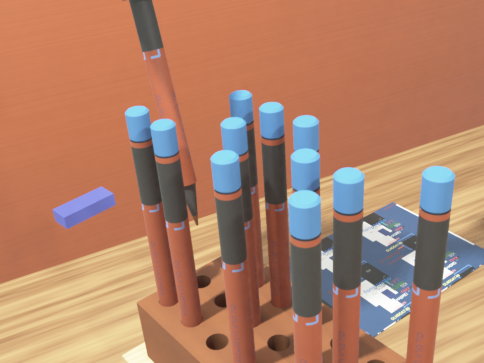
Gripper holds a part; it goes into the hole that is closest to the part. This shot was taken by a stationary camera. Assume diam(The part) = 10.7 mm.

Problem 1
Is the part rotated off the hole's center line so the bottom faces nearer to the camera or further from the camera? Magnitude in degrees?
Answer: 13 degrees nearer
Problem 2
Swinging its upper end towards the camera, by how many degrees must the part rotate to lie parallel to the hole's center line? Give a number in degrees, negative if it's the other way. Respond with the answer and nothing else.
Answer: 13
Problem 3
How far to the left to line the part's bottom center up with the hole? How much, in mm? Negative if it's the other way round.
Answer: 2.1
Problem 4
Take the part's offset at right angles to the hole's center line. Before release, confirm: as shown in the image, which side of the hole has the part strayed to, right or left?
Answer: Right
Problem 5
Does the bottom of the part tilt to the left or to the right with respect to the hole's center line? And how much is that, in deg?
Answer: 6 degrees right
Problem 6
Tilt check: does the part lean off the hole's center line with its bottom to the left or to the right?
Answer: Right
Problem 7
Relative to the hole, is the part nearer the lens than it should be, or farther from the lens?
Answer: Farther
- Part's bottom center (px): (197,225)
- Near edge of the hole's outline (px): (201,288)
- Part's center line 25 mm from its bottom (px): (186,181)
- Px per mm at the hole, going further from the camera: 1.1
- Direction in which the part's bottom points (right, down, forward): [0.21, 0.93, 0.29]
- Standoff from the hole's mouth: 36.3 mm
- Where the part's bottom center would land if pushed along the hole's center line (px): (204,278)
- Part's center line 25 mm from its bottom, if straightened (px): (192,184)
